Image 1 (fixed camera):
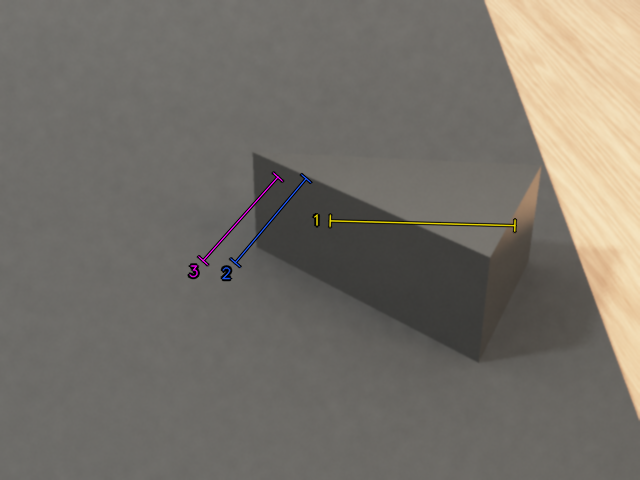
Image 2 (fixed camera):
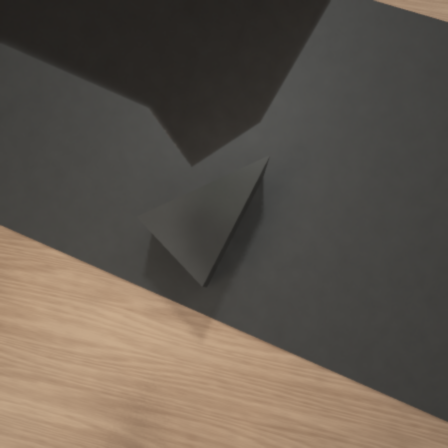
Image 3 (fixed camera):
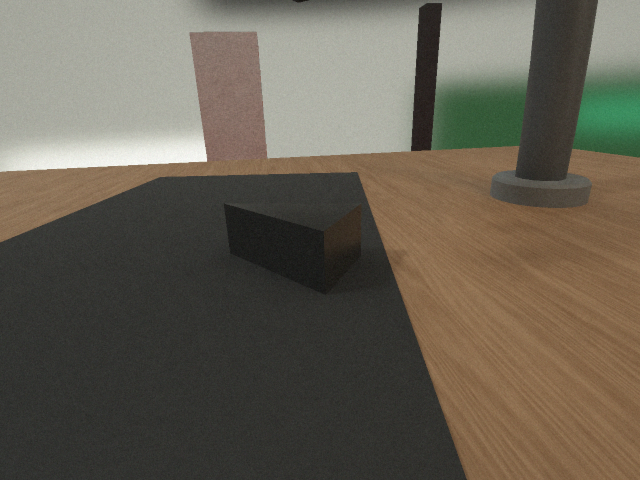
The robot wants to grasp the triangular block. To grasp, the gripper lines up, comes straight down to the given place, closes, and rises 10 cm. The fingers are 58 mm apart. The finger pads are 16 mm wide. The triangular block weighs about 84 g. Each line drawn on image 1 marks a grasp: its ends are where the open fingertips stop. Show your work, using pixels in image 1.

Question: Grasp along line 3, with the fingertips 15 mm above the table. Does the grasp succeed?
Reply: Open fingertips: [203, 260] and [277, 177]
Way in: clear.
The fingers overlap it by 21 mm from their tips.
Width at the pads: 5 mm
Once gripped, the pads press on it about 20° from head-on.
Weight: about 84 g
Center of mass: [420, 238], 55 mm horizontally from the middle of where it's gripped
The pads can hold that.
Answer: Yes.
